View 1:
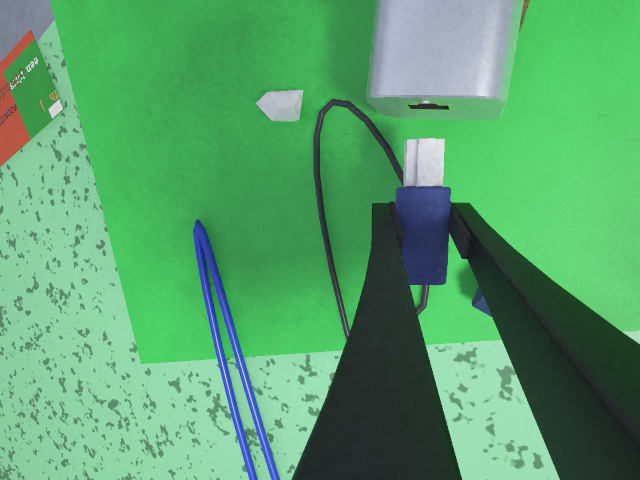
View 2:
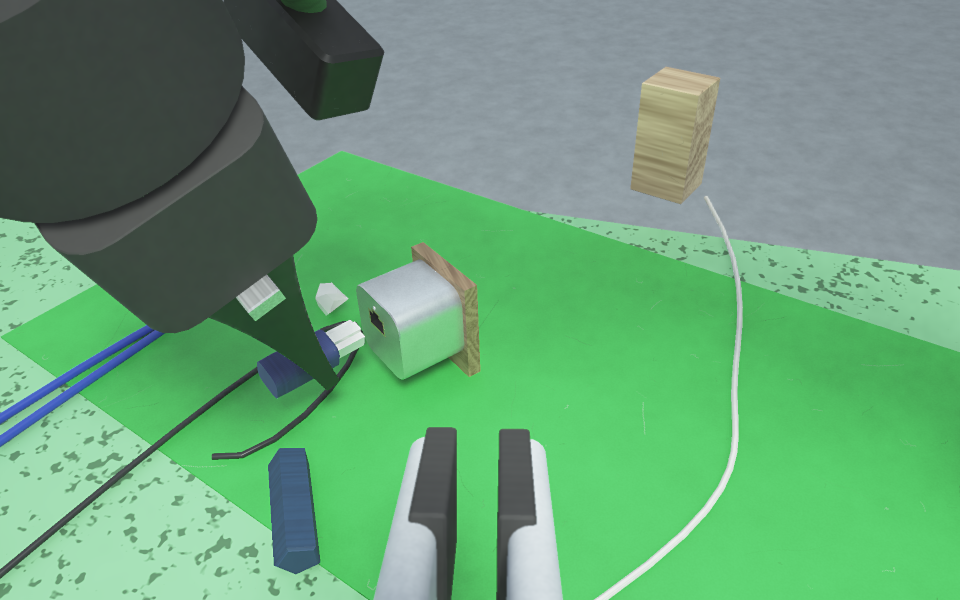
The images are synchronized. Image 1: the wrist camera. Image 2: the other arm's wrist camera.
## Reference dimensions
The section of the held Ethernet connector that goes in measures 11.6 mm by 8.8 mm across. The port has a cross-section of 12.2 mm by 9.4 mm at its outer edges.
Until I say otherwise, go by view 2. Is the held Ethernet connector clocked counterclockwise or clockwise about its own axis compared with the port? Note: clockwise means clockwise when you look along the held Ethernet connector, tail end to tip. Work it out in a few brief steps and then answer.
Across its tip, its midline runs from (350, 323) to (364, 340)
Matched to the port, that would run from (350, 326) to (364, 338)
So it's rolled about 16° clockwise
Answer: clockwise
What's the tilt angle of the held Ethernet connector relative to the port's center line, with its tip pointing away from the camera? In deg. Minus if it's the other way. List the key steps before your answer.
If it were straight, the held Ethernet connector would be seen about 73° from end-on
It's seen about 68° from end-on
Its tail end leans 73 - 68 = 5° toward the camera, so its tip points away from the camera
Answer: 5
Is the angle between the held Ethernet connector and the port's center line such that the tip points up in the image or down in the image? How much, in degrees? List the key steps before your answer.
Tip at (357, 332)
30 mm back along its center line: (300, 362)
If it were straight, that would be at (297, 359)
The difference has a component of 4.2 px down in the image
At about 2.27 px/mm, that's 4.2 / 2.27 = 1.9 mm
Its tail end leans asin(1.9 / 30) = 4° that way, so its tip points up in the image
Answer: up, 4°
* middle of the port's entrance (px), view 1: (428, 107)
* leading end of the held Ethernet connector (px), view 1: (423, 140)
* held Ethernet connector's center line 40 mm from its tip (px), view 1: (420, 261)
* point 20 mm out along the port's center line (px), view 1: (420, 170)
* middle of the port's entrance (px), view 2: (376, 322)
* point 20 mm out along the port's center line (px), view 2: (338, 339)
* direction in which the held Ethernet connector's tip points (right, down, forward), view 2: [0.75, -0.42, 0.52]
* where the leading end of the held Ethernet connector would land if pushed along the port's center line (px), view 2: (376, 323)
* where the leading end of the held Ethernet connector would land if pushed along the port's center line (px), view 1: (428, 107)
